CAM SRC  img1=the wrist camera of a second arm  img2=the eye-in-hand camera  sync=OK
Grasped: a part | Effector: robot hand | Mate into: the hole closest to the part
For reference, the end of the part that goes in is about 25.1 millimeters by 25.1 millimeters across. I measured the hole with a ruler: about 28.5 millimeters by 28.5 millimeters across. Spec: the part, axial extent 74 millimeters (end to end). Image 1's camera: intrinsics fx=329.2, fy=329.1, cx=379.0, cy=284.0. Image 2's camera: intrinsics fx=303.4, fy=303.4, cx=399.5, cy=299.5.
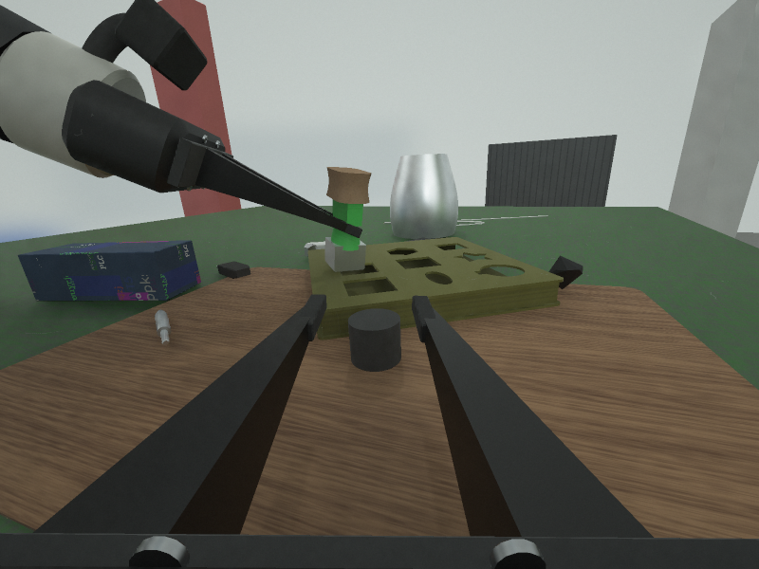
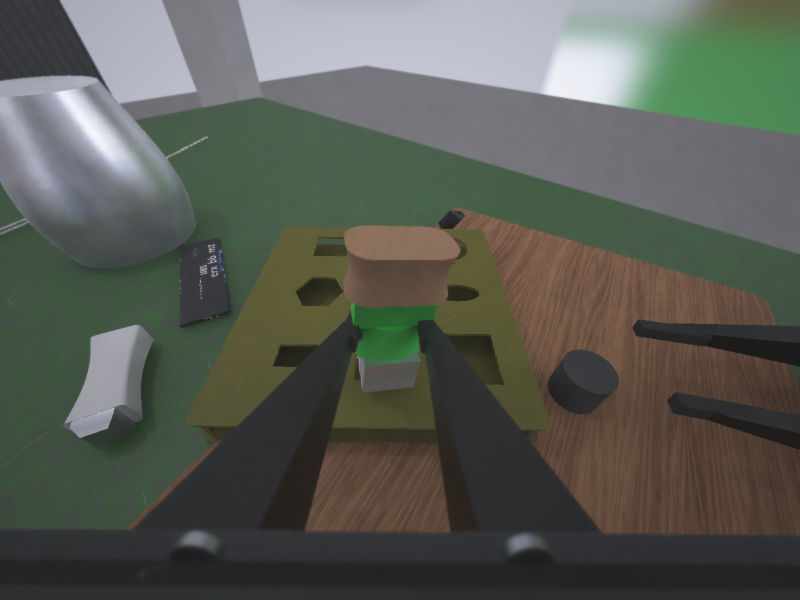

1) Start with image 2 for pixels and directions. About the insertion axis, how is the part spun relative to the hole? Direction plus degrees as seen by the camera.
CCW 12°
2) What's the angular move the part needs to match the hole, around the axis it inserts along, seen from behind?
12 degrees clockwise
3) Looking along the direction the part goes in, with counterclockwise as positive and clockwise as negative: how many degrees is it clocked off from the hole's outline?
12°
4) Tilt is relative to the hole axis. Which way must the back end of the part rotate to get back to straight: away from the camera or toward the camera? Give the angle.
Toward the camera, 6°
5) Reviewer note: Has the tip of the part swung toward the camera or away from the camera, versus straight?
The tip has swung 6° toward the camera.
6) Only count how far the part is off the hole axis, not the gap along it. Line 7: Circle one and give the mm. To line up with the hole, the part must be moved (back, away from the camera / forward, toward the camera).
Back, away from the camera, 11.1 mm
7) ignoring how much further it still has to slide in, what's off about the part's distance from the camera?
it's too close
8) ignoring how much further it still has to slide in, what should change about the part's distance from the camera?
make it farther
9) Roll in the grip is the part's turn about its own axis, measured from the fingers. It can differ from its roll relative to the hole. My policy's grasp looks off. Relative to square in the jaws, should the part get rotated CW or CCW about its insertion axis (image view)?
CW
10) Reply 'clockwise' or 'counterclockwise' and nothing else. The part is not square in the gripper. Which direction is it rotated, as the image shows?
counterclockwise
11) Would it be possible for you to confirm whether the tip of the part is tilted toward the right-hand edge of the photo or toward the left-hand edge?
It is tilted toward the left-hand edge.
